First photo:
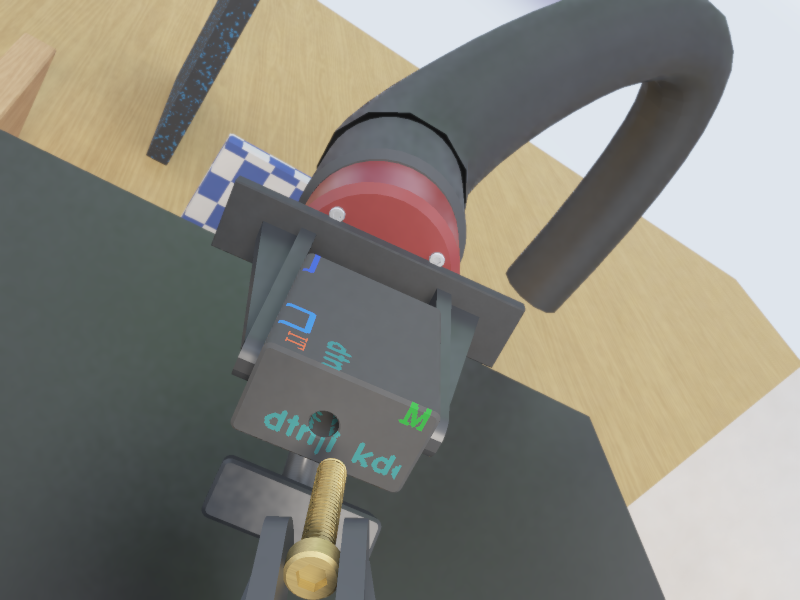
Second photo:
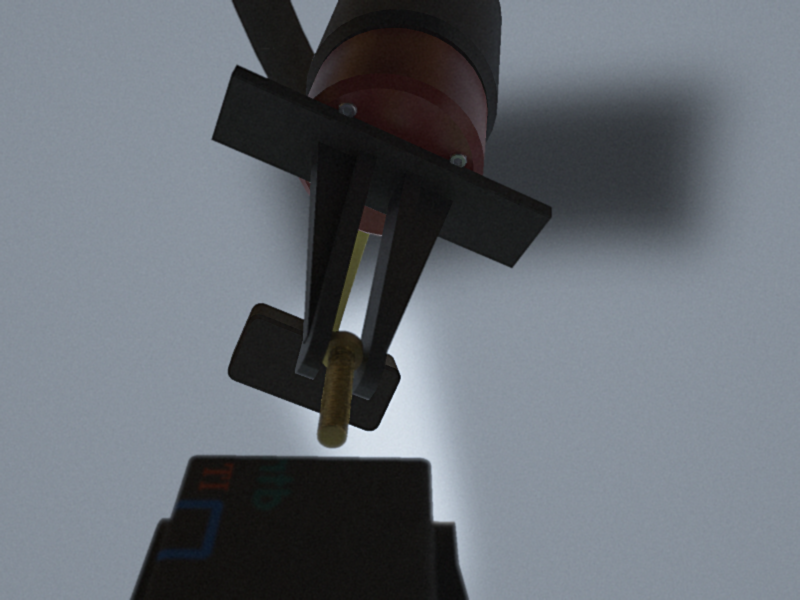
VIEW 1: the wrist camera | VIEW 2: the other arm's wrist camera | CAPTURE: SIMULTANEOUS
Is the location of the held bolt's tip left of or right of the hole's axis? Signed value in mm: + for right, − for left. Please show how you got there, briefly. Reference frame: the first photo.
Tip at (332, 470), hole at (323, 425)
Gap along the axis ≈ 13.9 mm
Pushed straight in, it lands at (340, 430)
Its miss has a component of 18.2 px right
Scale that way ≈ 4.68 px/mm
Offset = 18.2 / 4.68 = 3.9 mm
Answer: 3.9
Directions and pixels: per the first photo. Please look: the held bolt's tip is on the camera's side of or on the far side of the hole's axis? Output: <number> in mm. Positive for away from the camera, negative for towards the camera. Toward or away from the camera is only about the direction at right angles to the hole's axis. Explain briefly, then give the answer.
The first photo: tip at (332, 470), hole at (323, 425)
The second photo: tip at (331, 437), hole at (302, 493)
Let g be the gap along the axis, d the offset away from the first photo's camera, and s the offset to the right in the first photo
s ≈ 3.9 mm
In the first photo it looks 8.1 mm out along the axis: 0.56 g + 0.83 d - 0.02 s = 8.1
In the second photo it looks 10.8 mm out along the axis: 0.76 g + 0.65 d - 0.02 s = 10.8
Solving: g = 13.9 mm, d = 0.5 mm
Answer: 0.5
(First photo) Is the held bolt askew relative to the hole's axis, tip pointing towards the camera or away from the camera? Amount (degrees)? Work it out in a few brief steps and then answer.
If it were straight, the held bolt would be seen about 37° from end-on
It's seen about 32° from end-on
Its tail end leans 37 - 32 = 5° towards the camera, so its tip points away from the camera
Answer: away, 5°
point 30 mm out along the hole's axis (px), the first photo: (298, 519)
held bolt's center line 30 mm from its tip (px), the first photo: (312, 571)
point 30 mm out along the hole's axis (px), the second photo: (319, 380)
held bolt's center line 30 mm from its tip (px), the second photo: (342, 350)
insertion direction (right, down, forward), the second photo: [0.00, 0.57, -0.82]
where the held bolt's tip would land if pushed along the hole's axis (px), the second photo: (325, 495)
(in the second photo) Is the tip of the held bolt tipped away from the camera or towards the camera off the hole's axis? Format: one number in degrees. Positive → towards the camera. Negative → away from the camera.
5
